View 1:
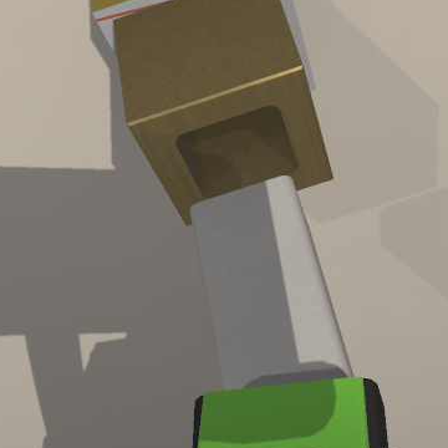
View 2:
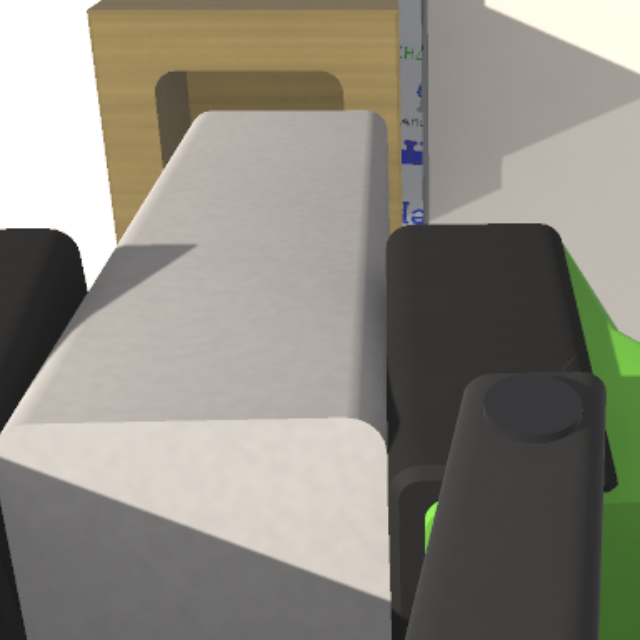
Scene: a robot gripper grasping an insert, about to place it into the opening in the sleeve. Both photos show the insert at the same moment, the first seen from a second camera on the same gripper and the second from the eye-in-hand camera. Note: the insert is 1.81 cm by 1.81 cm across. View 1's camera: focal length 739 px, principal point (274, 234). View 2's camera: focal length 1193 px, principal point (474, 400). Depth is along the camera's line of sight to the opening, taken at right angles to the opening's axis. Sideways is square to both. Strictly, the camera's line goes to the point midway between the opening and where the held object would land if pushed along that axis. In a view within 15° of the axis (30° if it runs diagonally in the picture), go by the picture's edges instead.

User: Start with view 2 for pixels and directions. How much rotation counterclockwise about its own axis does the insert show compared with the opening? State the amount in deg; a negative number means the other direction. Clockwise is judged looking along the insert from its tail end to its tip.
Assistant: 0.0
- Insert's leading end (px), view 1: (252, 220)
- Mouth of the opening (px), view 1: (239, 155)
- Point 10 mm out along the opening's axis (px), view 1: (249, 197)
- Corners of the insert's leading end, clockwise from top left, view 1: (186, 206), (290, 172), (311, 232), (218, 262)
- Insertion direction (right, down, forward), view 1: [-0.21, -0.78, 0.59]
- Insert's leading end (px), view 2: (294, 205)
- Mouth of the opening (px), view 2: (254, 163)
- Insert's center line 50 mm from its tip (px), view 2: (234, 461)
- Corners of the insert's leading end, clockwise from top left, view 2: (190, 111), (387, 110), (391, 292), (207, 294)
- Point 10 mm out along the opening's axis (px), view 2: (244, 191)
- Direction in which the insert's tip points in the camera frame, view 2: [-0.06, -0.44, 0.89]
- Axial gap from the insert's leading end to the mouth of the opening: 11.1 mm
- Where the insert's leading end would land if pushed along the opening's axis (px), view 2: (302, 173)
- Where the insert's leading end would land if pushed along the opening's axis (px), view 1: (240, 173)
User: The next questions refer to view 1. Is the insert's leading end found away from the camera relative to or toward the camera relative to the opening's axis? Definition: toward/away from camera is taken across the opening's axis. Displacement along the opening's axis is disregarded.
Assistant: Away
